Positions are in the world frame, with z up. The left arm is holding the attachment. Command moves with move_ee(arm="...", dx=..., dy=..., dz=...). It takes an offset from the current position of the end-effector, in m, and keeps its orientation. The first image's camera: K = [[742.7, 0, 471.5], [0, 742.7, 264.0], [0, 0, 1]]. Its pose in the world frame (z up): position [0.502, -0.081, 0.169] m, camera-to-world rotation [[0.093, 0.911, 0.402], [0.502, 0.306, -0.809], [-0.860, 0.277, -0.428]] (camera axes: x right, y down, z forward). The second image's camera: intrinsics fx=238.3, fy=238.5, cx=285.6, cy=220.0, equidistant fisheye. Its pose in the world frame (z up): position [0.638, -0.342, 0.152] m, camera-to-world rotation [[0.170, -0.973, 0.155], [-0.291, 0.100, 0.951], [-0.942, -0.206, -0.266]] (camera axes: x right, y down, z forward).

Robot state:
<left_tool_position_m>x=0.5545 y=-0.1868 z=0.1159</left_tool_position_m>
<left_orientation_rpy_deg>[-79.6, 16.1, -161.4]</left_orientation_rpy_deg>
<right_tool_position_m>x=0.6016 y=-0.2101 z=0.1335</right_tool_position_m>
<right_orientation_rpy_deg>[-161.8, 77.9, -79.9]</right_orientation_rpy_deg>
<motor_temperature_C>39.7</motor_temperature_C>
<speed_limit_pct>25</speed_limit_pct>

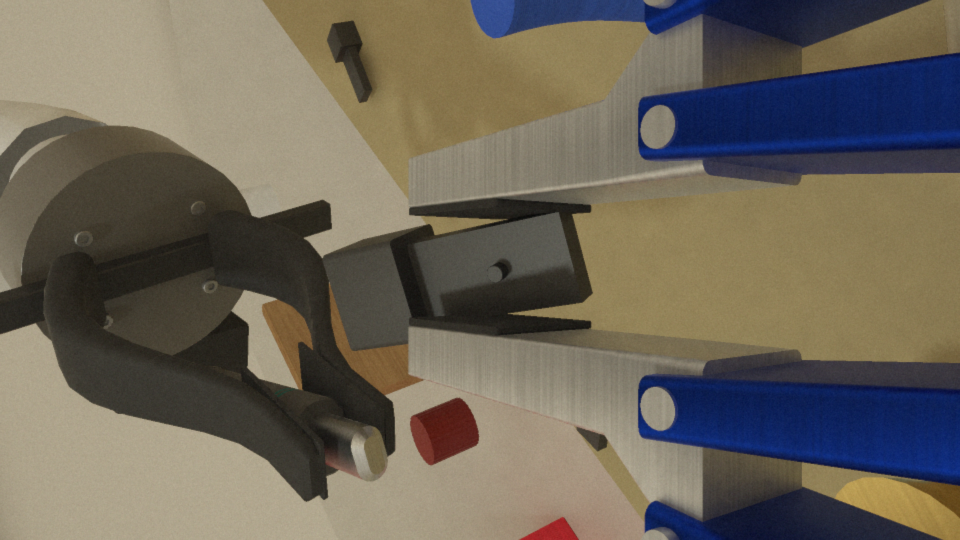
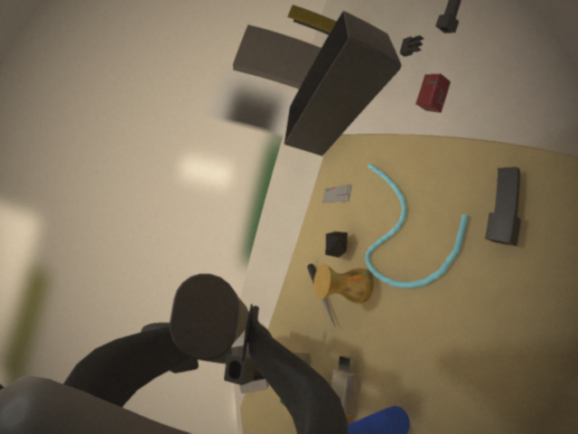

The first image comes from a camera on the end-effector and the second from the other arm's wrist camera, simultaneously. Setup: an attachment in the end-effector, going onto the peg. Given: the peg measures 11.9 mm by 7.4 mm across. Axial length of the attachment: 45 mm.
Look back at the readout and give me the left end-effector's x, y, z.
x=0.5545 y=-0.1868 z=0.1159
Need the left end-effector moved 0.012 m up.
move_ee(arm="left", dx=0.0000, dy=0.0000, dz=0.0120)
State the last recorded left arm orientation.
[-79.6, 16.1, -161.4]
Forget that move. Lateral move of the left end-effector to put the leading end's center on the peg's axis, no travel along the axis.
move_ee(arm="left", dx=0.0333, dy=0.0096, dz=0.0008)
